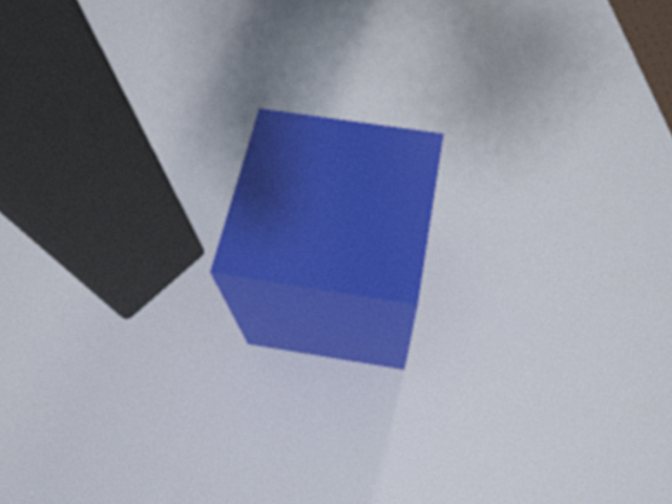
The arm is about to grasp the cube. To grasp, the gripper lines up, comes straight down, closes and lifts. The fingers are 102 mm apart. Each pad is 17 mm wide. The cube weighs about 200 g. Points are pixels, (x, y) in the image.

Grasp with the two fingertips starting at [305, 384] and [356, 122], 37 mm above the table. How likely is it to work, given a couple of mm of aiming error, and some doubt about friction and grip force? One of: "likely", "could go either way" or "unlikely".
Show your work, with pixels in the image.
Way in: clear.
The fingers overlap it by 24 mm from their tips.
Width at the pads: 60 mm
Once gripped, the pads press on it head-on.
Weight: about 200 g
Center of mass: [337, 248], 1 mm horizontally from the middle of where it's gripped
The pads can hold that.
Answer: likely
